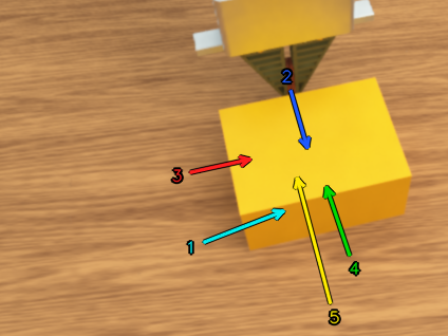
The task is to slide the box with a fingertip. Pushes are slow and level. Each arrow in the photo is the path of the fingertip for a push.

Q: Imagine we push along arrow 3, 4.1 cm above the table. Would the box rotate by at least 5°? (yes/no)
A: no
